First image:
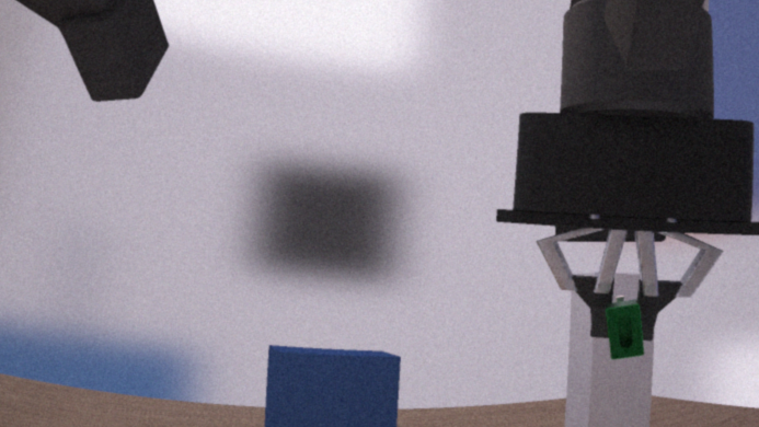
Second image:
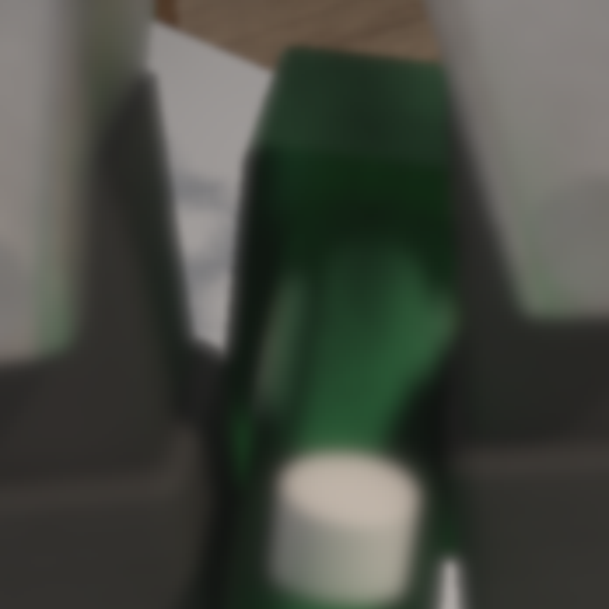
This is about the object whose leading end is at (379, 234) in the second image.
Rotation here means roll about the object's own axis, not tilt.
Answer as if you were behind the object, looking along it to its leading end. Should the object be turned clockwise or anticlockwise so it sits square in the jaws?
anticlockwise
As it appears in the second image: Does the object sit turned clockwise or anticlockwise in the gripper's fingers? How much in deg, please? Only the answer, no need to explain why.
12° clockwise
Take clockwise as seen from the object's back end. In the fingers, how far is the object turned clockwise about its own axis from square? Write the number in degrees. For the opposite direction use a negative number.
12
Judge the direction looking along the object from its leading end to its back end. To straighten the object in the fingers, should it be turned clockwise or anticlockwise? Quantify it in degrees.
12° clockwise
